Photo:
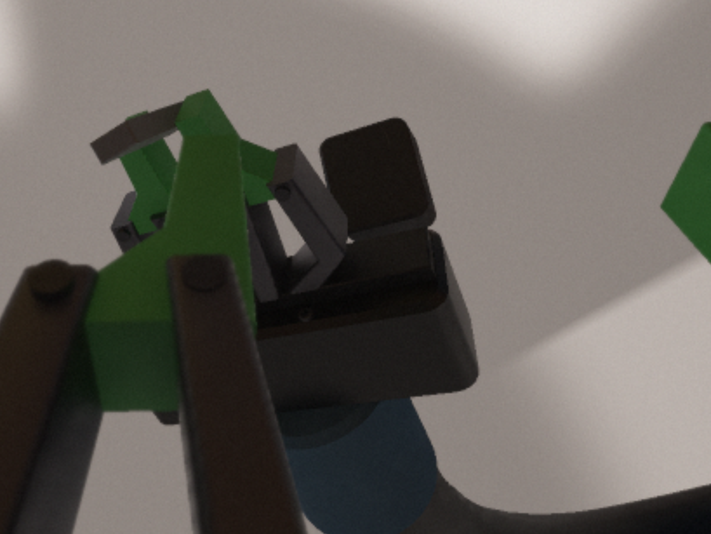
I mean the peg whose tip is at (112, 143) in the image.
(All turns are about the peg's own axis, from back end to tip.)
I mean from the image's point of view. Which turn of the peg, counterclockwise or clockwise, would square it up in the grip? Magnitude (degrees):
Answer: 11.6° clockwise
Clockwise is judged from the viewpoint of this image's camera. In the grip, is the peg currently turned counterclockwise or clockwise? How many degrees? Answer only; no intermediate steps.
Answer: 11.6° counterclockwise
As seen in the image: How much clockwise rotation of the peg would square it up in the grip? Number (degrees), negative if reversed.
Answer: 11.6
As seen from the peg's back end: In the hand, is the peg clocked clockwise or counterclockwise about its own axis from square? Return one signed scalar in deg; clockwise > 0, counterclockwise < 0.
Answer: 11.6
